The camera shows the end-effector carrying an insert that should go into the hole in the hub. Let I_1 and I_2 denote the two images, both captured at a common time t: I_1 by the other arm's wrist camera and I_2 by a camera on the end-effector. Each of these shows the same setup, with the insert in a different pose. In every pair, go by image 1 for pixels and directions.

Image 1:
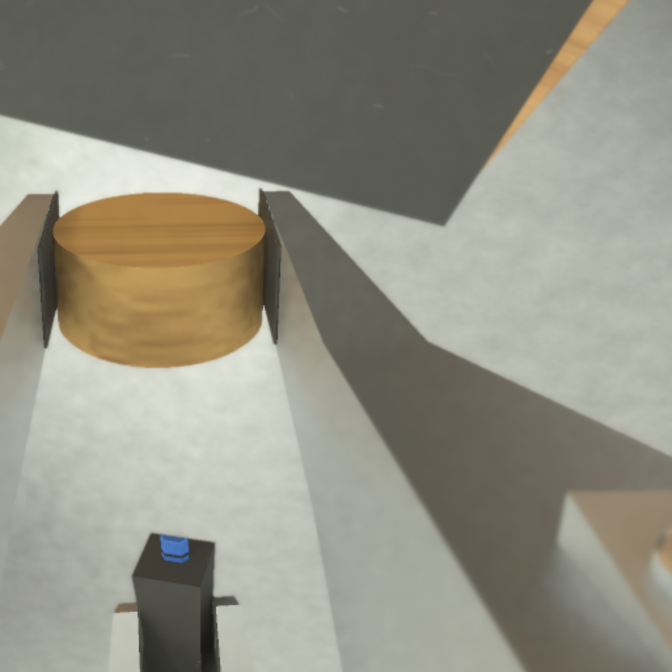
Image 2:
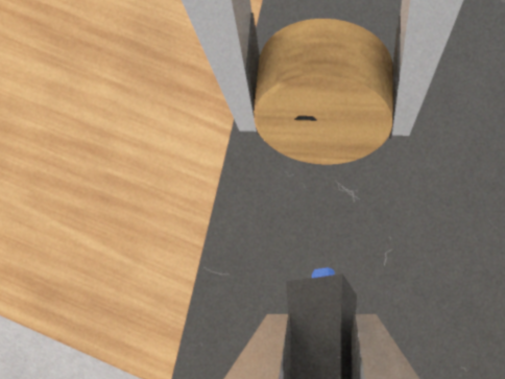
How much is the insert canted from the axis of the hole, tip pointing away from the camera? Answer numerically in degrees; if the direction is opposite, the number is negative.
0
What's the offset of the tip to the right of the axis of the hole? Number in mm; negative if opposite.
+6.2
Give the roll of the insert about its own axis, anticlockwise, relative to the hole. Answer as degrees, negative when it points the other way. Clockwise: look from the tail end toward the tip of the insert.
+18

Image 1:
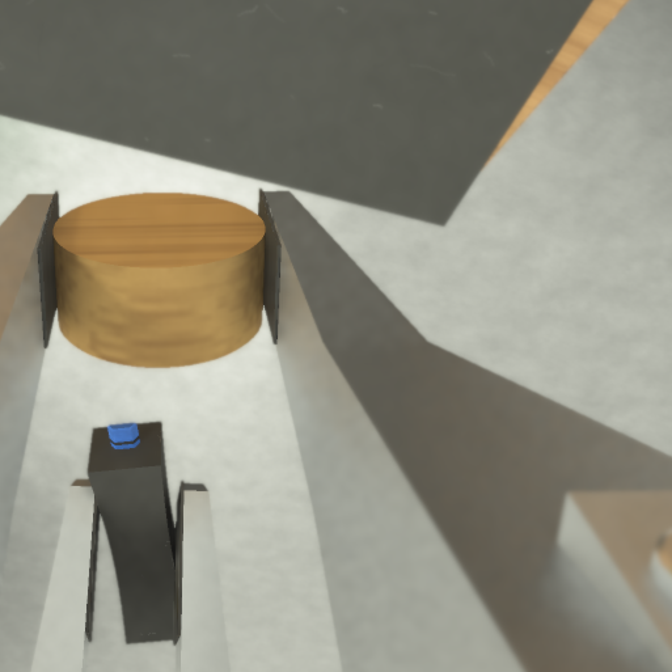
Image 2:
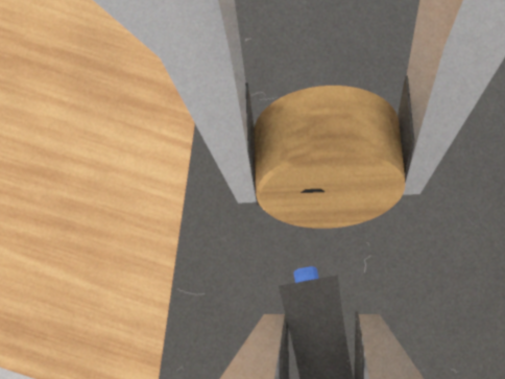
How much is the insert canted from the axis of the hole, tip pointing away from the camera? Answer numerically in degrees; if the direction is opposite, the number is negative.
-5
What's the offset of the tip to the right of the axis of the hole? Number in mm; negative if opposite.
-3.0
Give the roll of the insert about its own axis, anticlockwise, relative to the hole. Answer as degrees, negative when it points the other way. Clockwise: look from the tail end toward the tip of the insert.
+3

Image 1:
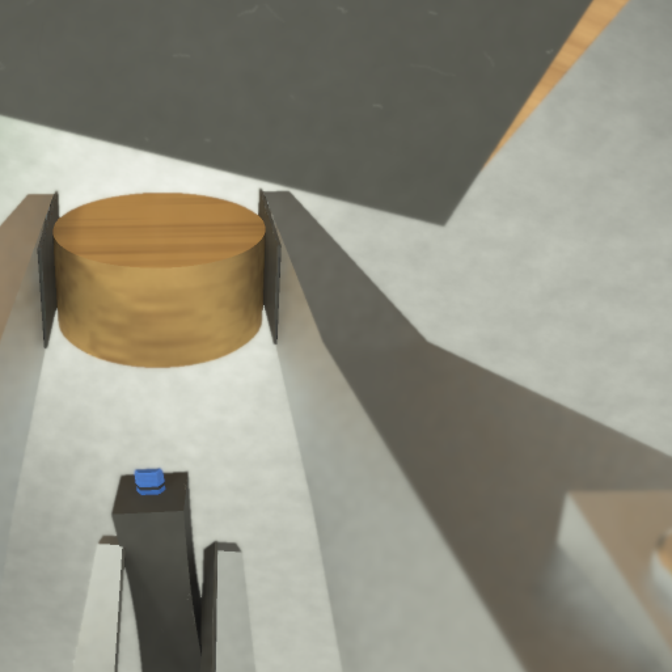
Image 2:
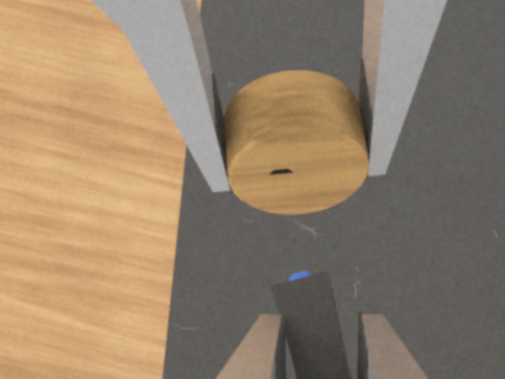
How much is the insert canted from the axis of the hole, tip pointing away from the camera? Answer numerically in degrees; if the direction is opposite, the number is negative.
+3
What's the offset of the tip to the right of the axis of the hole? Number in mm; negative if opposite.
+1.6
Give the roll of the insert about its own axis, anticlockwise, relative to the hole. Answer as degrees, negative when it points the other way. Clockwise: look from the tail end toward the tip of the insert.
+7

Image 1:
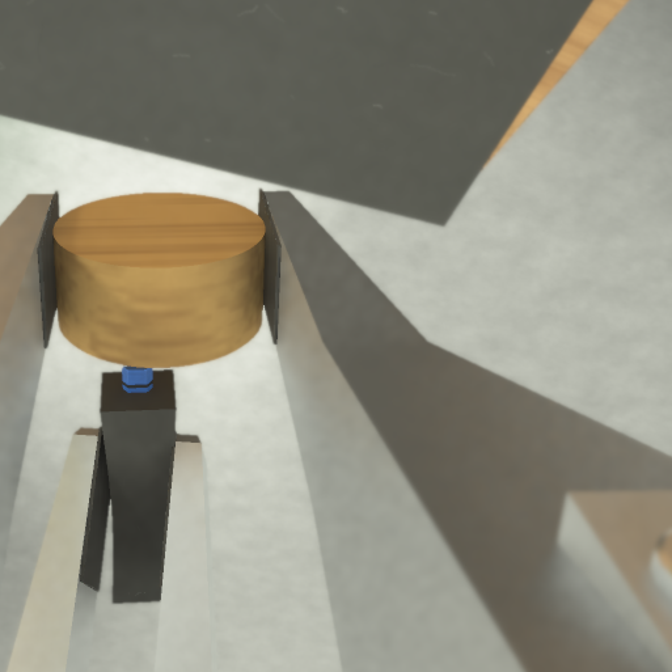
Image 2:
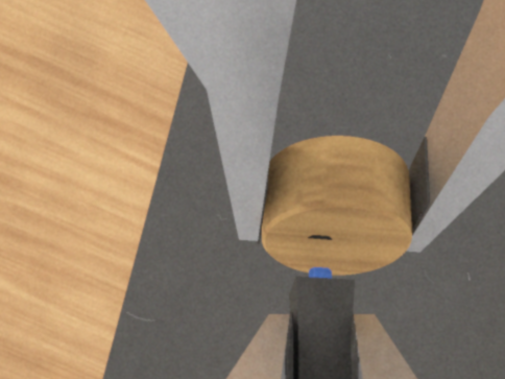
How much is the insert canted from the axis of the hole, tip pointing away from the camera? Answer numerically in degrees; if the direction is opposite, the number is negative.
-4
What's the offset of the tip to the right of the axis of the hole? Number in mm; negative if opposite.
+0.1
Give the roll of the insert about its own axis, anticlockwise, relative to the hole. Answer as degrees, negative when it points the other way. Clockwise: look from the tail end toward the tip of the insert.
0

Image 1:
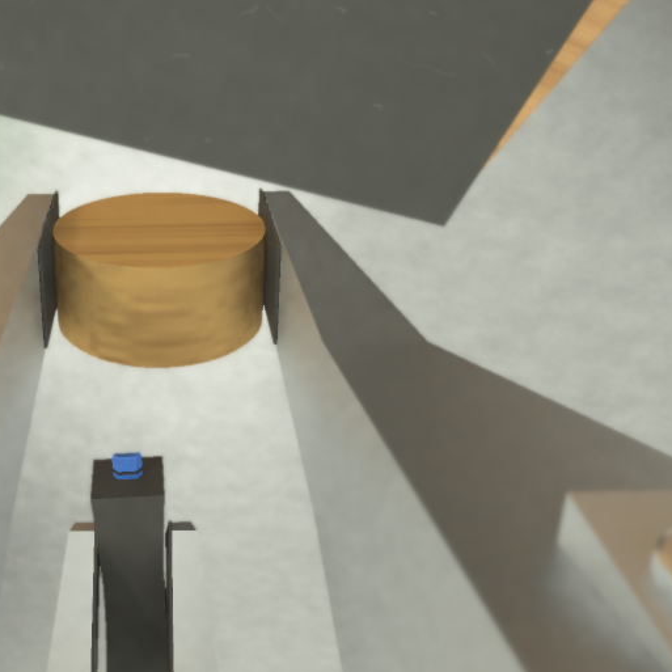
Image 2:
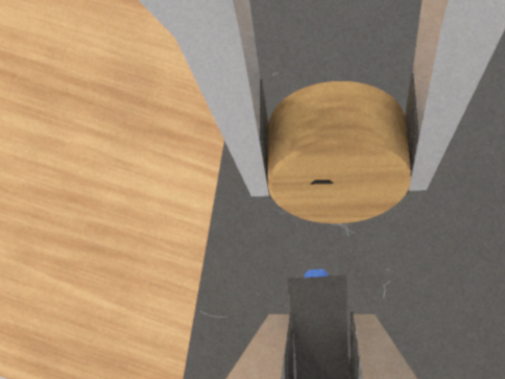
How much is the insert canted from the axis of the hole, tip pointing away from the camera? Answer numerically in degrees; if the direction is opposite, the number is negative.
+1
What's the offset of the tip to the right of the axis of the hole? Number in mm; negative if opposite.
-2.2
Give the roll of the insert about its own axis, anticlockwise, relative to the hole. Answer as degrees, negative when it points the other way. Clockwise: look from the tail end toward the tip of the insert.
0
